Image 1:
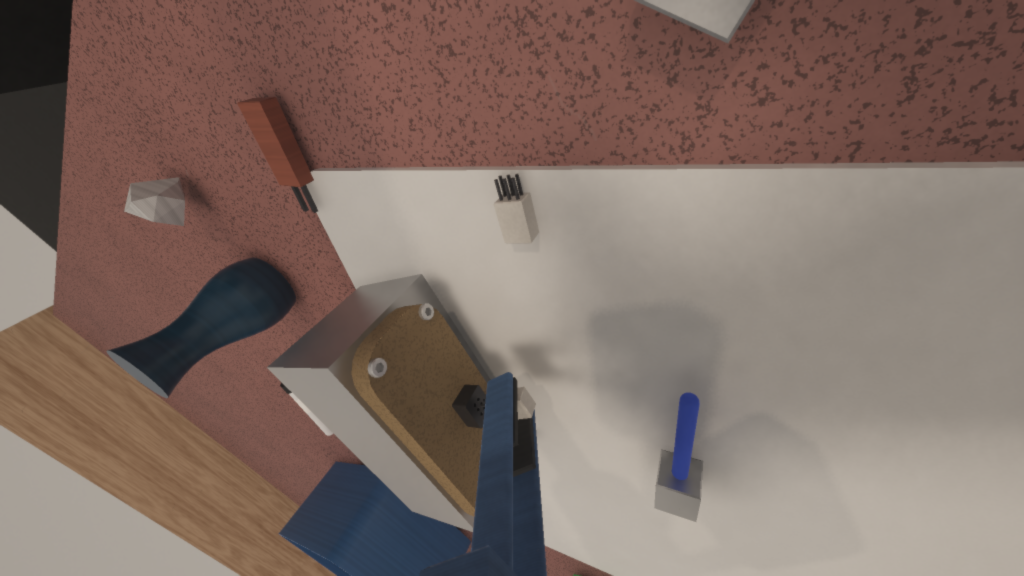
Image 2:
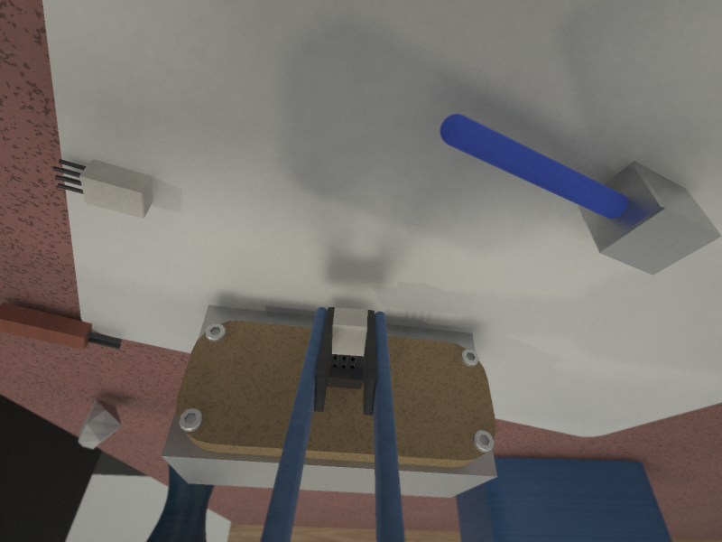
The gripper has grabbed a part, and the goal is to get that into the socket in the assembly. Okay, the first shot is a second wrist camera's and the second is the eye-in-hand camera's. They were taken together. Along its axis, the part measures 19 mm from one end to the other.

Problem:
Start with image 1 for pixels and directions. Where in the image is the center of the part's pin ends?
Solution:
(486, 408)
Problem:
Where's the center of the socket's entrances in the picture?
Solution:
(480, 406)
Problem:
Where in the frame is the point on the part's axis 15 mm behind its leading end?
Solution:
(519, 403)
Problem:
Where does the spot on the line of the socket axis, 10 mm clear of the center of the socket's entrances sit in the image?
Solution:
(501, 408)
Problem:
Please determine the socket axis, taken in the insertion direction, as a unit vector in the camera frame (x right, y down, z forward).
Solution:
[-0.81, 0.11, 0.57]
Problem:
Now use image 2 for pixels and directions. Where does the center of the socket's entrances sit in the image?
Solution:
(344, 361)
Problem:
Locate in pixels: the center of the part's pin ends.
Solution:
(347, 358)
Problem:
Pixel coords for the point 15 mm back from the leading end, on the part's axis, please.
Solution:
(350, 325)
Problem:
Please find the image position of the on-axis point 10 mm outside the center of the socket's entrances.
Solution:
(349, 346)
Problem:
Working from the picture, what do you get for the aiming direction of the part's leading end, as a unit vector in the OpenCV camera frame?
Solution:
[-0.07, 0.72, 0.69]
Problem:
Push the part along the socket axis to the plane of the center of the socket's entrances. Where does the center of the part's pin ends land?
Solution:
(346, 361)
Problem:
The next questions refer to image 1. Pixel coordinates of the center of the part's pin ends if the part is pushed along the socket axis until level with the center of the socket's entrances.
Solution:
(481, 407)
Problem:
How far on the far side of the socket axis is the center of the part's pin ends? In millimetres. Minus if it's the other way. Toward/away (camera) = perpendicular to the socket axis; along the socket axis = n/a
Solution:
0.6
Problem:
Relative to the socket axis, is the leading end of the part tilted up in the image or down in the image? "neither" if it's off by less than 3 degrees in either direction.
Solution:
down
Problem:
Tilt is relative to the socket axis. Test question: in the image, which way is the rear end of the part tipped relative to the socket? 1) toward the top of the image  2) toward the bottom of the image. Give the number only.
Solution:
1
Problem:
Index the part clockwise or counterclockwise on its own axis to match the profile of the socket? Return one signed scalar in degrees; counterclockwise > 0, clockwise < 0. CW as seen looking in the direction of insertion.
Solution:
2
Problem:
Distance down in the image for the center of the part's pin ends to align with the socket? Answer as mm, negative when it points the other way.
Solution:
-0.3
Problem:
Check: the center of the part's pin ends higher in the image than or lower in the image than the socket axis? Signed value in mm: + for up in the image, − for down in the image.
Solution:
-0.3
